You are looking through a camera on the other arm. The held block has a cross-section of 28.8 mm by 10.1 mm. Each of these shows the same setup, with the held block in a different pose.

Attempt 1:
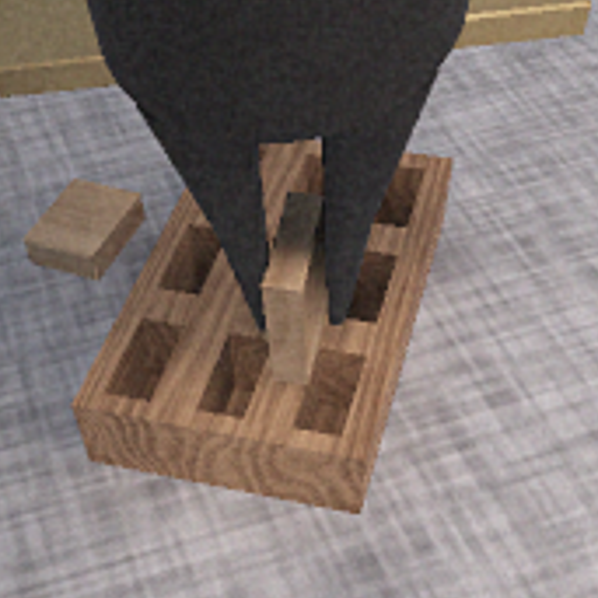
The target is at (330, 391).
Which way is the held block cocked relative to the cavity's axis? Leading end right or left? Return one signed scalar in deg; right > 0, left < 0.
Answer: 2
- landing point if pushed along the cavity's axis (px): (301, 361)

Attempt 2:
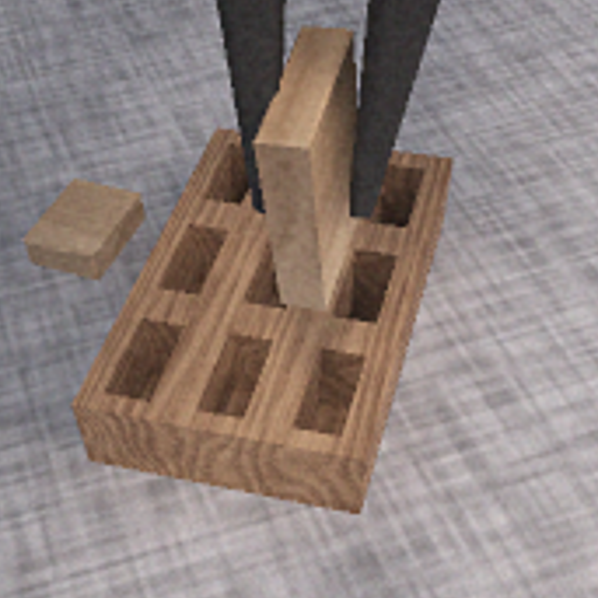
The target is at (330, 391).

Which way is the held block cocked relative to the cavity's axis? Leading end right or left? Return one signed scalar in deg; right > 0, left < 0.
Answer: 6
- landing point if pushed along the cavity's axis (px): (317, 440)

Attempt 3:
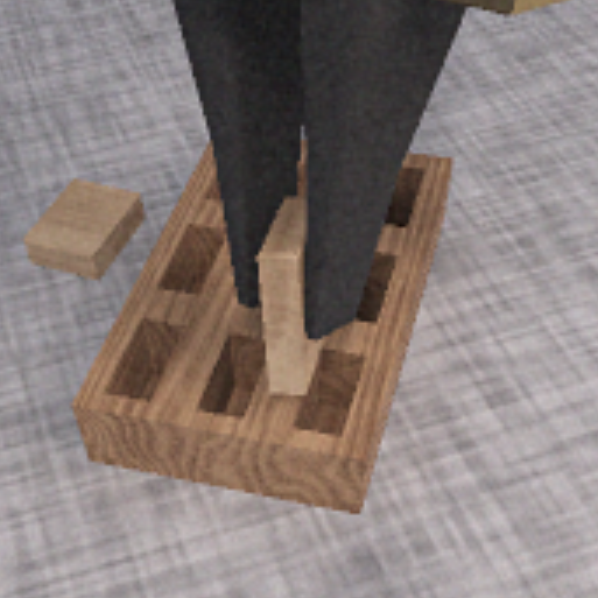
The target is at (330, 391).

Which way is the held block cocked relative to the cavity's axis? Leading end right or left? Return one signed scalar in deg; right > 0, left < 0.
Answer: 3
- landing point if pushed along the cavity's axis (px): (298, 385)

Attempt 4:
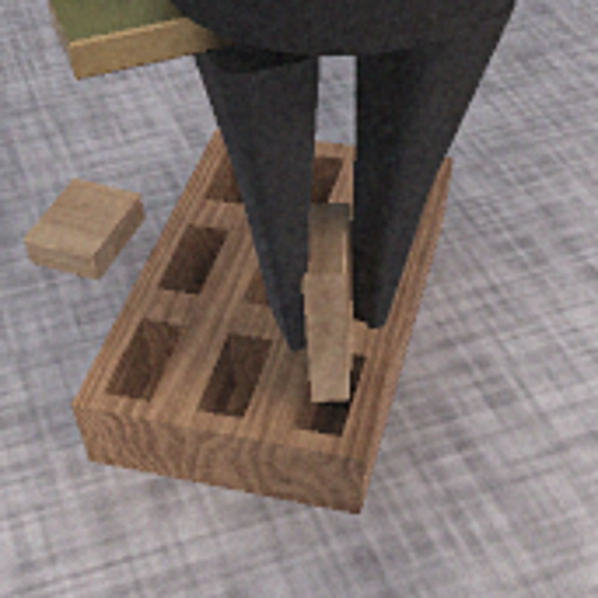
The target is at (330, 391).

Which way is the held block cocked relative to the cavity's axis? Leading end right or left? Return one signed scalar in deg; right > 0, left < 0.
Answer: 4
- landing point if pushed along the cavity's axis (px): (332, 385)

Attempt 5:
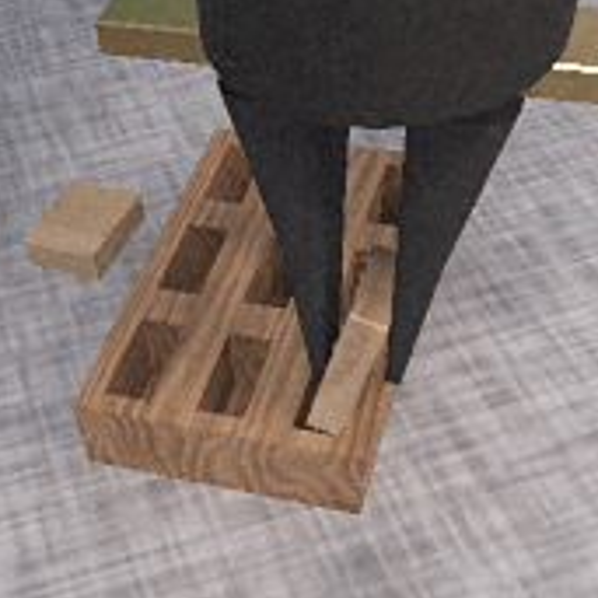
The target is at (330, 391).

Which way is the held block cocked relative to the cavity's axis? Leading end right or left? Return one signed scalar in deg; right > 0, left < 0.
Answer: -15
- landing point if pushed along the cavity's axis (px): (333, 400)

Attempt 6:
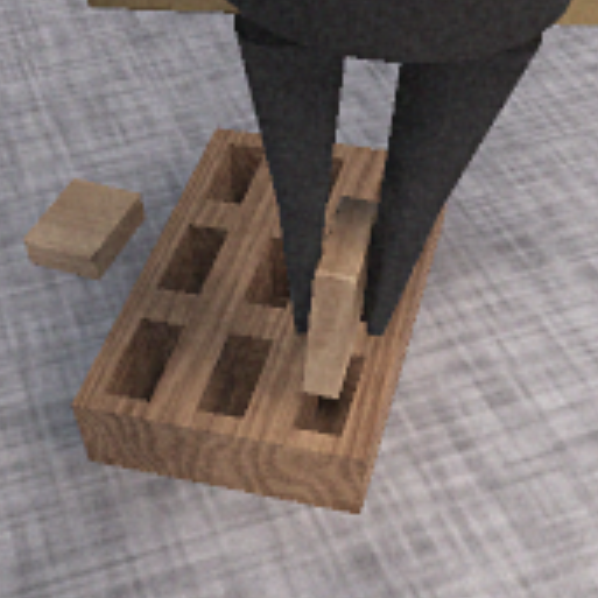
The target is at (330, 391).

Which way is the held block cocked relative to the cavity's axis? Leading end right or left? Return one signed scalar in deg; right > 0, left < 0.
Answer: -4
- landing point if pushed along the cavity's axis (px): (330, 384)

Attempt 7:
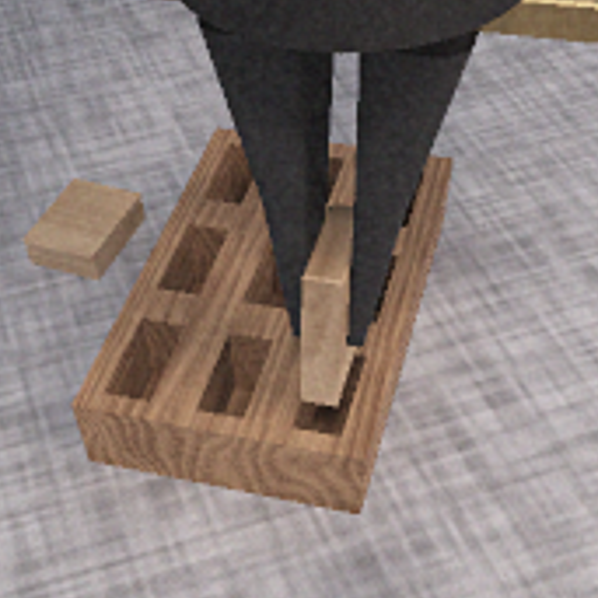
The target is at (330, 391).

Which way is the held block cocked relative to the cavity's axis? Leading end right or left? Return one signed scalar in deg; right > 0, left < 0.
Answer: 0
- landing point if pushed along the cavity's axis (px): (330, 391)

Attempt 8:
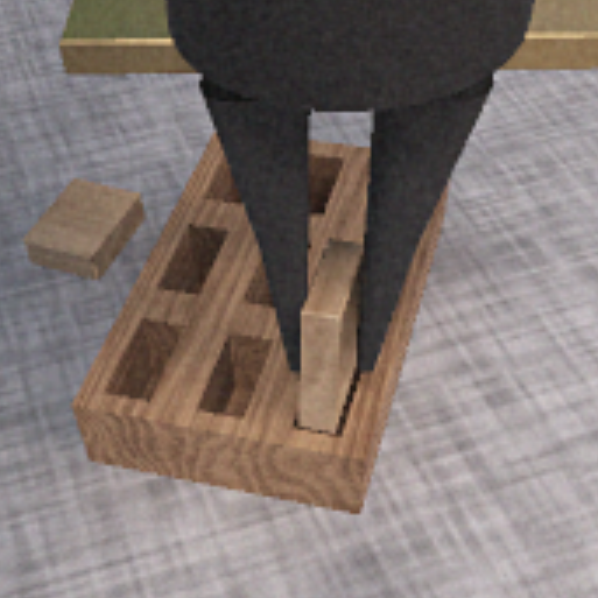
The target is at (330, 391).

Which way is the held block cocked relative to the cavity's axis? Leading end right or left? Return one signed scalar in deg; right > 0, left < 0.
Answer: 0
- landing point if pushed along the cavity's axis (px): (329, 396)
